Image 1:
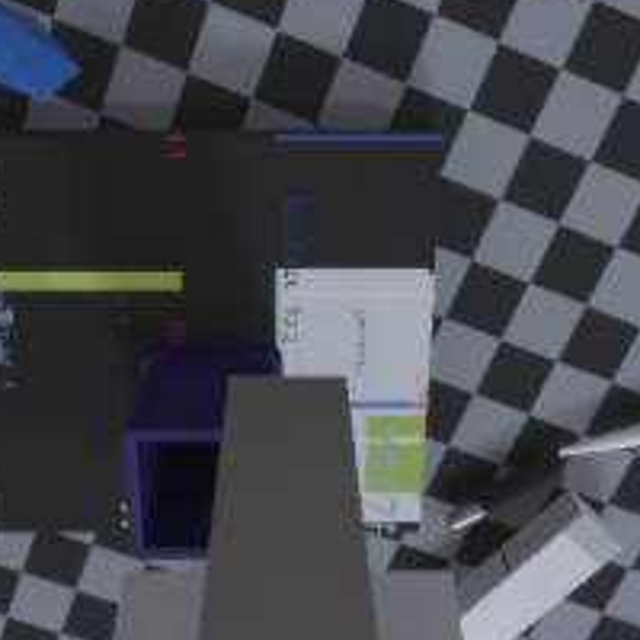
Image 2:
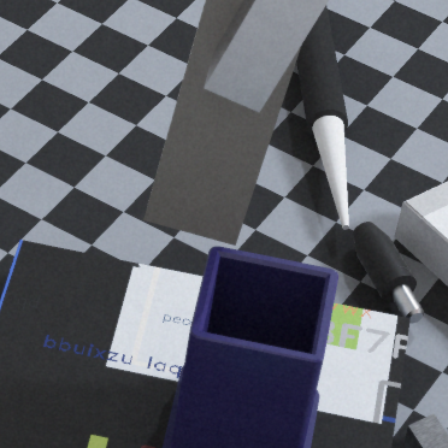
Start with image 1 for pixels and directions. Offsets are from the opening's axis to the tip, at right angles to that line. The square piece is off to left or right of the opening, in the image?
Right

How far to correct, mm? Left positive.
16.4 mm

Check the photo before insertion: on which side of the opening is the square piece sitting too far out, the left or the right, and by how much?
The right, 16.4 mm

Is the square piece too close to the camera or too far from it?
Too close

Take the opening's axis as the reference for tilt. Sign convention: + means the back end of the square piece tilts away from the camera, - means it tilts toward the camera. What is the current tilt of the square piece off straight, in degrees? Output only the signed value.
+6

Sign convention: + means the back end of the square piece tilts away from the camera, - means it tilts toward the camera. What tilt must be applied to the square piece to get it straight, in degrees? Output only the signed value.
-6
